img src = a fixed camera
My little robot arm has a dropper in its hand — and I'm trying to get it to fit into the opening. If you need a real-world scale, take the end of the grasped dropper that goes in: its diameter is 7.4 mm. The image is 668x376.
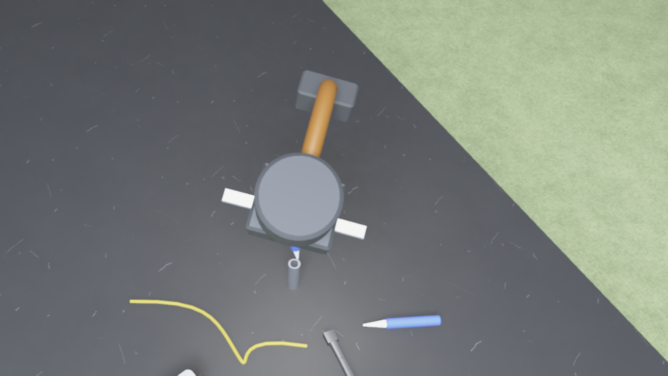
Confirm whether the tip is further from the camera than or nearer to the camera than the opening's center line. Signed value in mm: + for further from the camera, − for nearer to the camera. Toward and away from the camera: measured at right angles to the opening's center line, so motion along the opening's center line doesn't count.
1.4
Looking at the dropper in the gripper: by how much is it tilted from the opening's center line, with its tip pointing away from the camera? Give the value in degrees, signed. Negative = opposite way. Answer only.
8
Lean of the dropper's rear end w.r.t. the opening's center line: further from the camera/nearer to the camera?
nearer
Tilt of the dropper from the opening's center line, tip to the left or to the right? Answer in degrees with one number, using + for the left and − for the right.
-6
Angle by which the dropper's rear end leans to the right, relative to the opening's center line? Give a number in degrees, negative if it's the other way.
-6
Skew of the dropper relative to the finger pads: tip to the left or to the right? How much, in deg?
12° right
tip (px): (297, 258)
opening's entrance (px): (294, 263)
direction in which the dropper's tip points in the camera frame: [0.04, 0.56, 0.83]
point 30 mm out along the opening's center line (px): (295, 244)
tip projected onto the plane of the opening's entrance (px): (297, 262)
